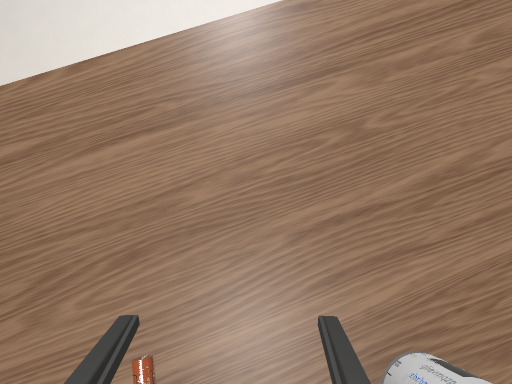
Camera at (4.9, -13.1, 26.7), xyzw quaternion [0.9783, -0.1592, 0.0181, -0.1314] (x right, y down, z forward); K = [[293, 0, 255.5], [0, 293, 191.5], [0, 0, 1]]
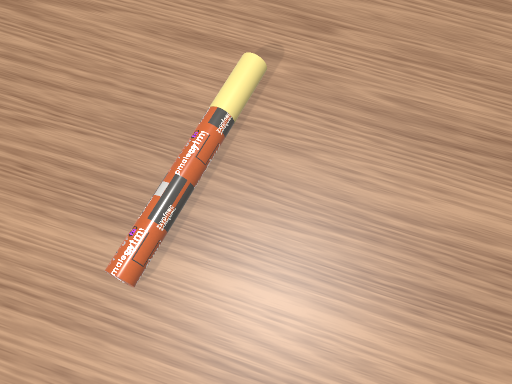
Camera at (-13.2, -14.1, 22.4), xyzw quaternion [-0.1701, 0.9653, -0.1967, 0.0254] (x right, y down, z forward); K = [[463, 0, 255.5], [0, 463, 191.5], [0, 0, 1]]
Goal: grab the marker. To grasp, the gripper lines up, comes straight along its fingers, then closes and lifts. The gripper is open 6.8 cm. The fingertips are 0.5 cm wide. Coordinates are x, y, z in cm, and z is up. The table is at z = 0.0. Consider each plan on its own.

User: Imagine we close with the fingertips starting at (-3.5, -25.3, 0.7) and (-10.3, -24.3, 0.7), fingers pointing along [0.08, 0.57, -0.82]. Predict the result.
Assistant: It's held firmly, and lifts cleanly.

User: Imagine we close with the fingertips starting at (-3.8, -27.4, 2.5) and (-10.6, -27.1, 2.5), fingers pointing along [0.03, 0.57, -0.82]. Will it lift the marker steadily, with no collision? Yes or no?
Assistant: No

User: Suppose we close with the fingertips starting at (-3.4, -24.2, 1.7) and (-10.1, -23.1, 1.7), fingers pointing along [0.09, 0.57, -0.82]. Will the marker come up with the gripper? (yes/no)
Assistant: no

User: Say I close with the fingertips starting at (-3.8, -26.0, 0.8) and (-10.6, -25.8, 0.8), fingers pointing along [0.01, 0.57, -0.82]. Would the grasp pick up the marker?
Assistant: Yes.

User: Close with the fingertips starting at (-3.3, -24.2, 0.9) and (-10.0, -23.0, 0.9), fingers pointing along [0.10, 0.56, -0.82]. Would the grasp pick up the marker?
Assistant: Yes.

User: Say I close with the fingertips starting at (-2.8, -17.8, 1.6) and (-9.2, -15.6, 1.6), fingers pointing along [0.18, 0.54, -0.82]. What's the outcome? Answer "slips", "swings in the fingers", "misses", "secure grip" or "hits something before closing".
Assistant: slips

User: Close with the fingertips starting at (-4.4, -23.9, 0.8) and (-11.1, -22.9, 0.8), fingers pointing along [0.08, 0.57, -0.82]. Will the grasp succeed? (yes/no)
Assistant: yes
